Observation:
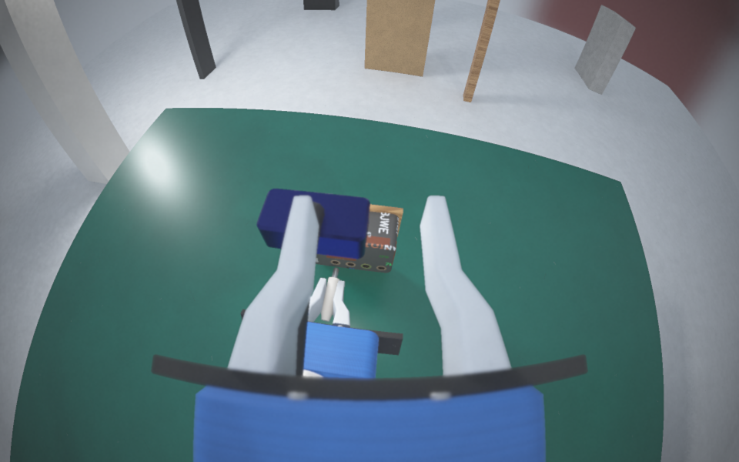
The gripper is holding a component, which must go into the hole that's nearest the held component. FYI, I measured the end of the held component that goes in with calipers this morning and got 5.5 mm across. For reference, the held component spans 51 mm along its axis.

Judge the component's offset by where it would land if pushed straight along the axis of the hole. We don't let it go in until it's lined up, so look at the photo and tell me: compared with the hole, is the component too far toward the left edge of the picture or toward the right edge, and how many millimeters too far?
Toward the right edge, 2.0 mm
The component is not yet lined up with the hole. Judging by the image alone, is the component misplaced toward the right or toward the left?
Toward the right
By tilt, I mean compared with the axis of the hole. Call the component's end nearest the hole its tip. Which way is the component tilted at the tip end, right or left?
Right
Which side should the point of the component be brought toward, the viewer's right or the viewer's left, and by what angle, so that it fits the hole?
The viewer's left, 2°
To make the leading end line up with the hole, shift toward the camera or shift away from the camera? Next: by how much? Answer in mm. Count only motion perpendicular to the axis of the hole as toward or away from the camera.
Unclear from this view: somewhere between 7.0 mm toward and 3.0 mm away. I'd look again from closer, or from another side.
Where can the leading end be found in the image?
[336, 268]
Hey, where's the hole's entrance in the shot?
[335, 262]
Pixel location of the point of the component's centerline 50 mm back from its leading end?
[325, 319]
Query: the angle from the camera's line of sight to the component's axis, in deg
71°
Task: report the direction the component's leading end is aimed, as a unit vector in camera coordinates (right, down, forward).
[0.16, -0.87, 0.46]
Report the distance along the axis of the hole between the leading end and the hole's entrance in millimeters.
4.4 mm
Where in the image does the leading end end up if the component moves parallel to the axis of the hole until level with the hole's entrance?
[337, 264]
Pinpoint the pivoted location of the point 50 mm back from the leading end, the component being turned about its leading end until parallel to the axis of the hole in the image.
[327, 319]
